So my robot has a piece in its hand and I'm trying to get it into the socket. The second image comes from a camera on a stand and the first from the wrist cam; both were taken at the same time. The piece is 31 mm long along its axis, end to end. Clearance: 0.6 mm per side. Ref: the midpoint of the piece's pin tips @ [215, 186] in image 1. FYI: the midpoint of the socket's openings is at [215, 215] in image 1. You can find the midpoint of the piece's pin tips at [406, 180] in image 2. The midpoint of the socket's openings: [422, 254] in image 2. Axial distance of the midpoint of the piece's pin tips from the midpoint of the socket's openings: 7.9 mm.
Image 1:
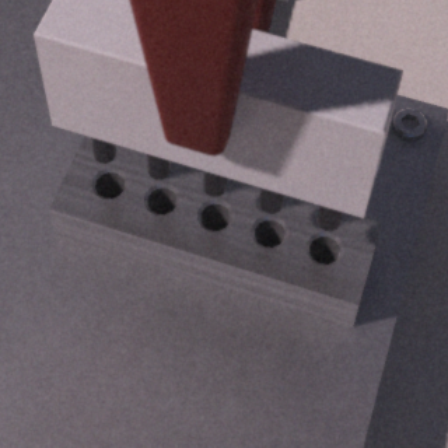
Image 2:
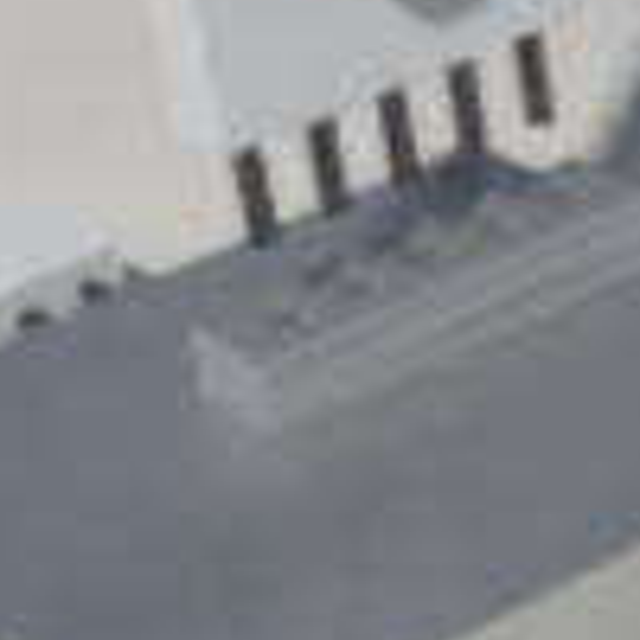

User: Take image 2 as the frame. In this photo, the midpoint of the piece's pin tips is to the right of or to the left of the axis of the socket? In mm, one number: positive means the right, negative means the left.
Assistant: -0.3
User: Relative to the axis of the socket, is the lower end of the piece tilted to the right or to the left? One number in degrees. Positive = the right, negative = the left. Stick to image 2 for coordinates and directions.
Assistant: 0
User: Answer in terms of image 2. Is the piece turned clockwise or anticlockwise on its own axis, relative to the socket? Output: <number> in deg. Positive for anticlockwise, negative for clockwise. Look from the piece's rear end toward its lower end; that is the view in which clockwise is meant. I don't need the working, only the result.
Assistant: 0
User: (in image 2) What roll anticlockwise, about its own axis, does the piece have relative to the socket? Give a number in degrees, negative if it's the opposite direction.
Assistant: 0
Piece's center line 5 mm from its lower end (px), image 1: [215, 167]
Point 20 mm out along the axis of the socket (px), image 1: [216, 140]
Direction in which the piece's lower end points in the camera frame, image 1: [-0.03, 0.58, 0.81]
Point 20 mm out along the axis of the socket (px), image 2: [387, 62]
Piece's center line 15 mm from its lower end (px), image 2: [379, 34]
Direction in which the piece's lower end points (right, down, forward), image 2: [0.17, 0.93, 0.34]
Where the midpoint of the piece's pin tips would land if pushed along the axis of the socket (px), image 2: [419, 255]
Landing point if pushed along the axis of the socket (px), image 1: [214, 214]
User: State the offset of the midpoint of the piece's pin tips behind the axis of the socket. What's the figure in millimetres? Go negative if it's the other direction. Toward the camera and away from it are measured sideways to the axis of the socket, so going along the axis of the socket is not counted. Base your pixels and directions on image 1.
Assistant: 0.2
